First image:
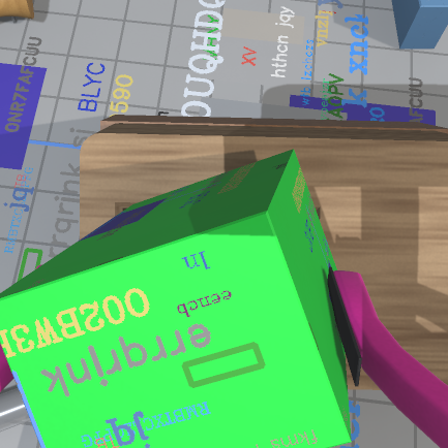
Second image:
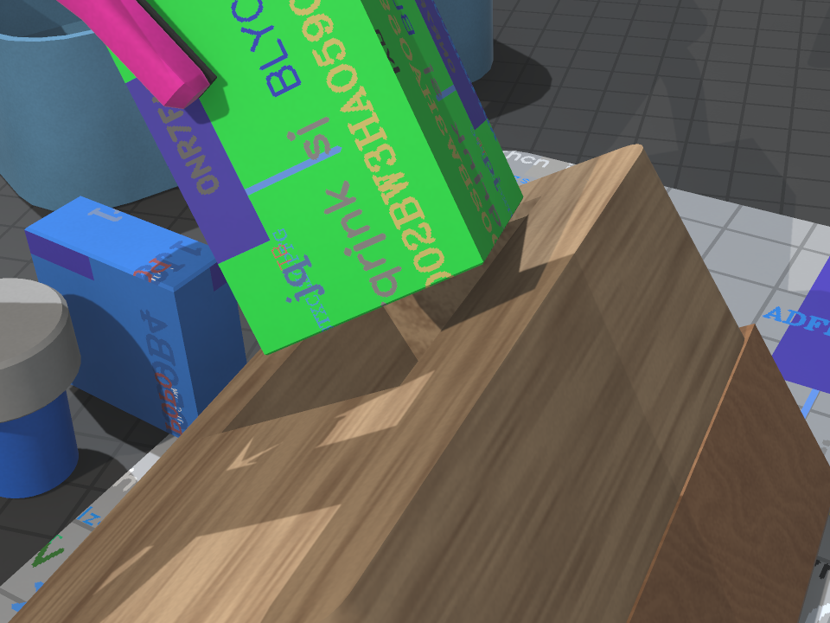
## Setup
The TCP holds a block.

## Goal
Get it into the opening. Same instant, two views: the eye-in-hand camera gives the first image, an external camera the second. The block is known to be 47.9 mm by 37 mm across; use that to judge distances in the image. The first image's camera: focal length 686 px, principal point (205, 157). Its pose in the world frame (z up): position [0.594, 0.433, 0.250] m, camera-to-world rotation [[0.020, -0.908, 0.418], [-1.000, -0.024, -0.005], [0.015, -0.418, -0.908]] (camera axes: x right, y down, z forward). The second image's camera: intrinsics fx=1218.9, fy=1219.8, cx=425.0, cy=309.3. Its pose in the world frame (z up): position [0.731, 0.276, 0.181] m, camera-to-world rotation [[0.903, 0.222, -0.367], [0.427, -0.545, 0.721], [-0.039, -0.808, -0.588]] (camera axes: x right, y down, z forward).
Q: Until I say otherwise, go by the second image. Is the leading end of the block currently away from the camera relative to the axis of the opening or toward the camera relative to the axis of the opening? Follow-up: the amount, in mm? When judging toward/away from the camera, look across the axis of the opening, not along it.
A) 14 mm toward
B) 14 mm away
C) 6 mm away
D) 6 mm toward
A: A
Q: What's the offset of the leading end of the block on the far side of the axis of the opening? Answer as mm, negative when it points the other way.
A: -14
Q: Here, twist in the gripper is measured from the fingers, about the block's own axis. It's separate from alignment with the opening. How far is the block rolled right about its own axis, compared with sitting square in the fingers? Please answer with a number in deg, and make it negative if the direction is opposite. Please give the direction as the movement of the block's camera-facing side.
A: 22
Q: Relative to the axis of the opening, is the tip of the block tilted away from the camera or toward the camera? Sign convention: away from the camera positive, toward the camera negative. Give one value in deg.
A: -8
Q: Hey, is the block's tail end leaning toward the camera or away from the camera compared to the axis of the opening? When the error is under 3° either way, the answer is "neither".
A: Away
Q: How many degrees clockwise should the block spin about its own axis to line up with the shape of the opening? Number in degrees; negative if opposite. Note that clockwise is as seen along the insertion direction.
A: 22
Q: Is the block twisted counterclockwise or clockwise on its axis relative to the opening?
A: Counterclockwise
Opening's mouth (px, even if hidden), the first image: (215, 285)
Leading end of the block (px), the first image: (234, 239)
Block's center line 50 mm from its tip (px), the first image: (202, 295)
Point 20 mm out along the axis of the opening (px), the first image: (216, 308)
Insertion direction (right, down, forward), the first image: [0.00, -0.12, 0.99]
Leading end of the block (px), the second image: (405, 270)
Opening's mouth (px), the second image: (373, 314)
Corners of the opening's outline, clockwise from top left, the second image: (357, 265), (529, 204), (395, 380), (208, 430)
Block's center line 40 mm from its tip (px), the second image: (297, 47)
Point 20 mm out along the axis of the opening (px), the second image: (313, 221)
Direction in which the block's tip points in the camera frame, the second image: [0.43, 0.89, 0.18]
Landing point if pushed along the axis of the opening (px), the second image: (429, 307)
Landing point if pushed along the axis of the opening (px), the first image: (233, 233)
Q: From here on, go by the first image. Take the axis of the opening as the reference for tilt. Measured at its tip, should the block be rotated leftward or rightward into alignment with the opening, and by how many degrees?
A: Leftward, 10°
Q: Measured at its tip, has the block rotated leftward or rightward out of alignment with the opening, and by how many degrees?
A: Rightward, 10°
